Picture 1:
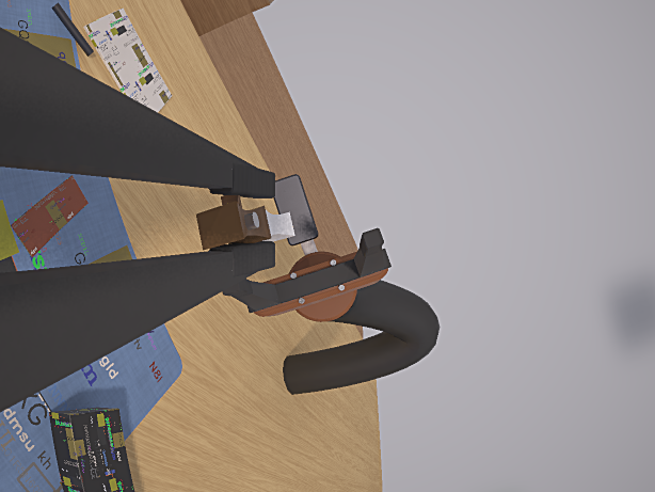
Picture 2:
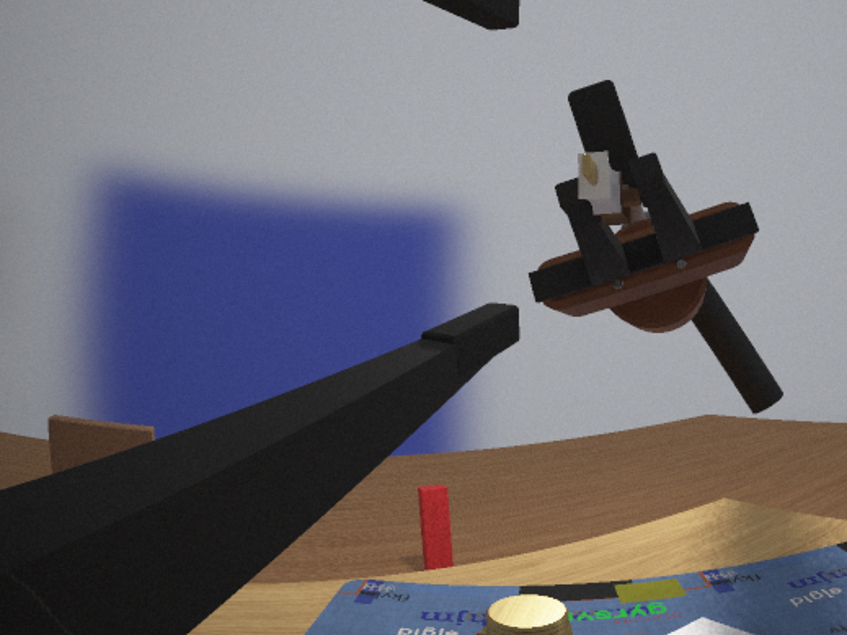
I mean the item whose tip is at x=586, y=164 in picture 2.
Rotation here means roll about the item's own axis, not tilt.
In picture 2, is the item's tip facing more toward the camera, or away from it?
toward

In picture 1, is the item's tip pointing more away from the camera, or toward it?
away

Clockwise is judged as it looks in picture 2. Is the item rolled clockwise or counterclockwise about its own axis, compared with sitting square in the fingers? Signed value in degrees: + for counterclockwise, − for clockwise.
-15

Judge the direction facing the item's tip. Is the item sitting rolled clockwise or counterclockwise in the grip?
clockwise
